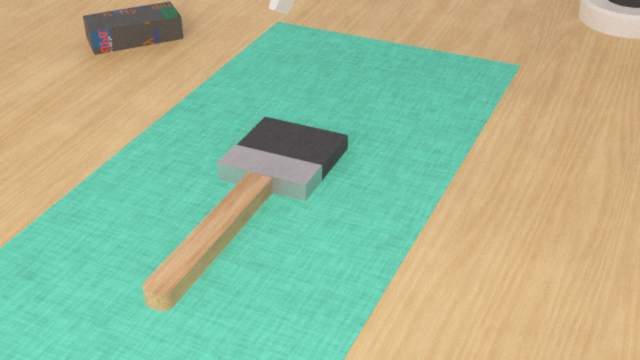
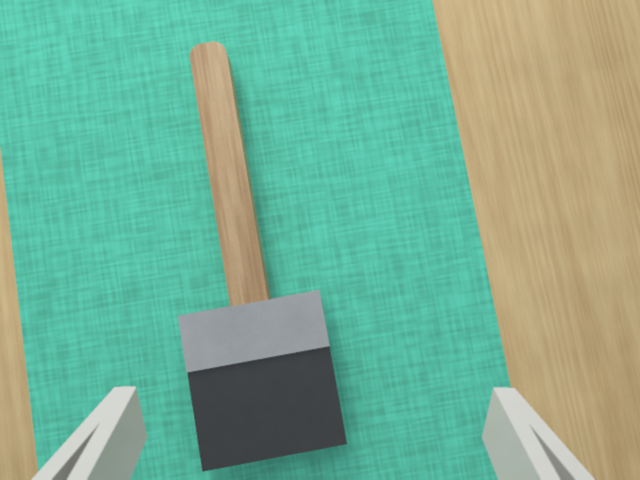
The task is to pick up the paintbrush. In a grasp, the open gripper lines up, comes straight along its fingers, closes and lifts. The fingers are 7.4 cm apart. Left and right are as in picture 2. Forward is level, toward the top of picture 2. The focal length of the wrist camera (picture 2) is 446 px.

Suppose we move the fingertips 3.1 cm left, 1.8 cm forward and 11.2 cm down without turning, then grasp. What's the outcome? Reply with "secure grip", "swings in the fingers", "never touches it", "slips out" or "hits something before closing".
secure grip

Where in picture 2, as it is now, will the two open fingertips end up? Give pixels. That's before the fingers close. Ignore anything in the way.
(169, 301) and (328, 301)

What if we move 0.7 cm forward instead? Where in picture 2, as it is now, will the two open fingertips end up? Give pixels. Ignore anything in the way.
(143, 379) and (486, 380)

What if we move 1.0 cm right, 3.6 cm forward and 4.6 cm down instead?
(232, 255) and (461, 256)
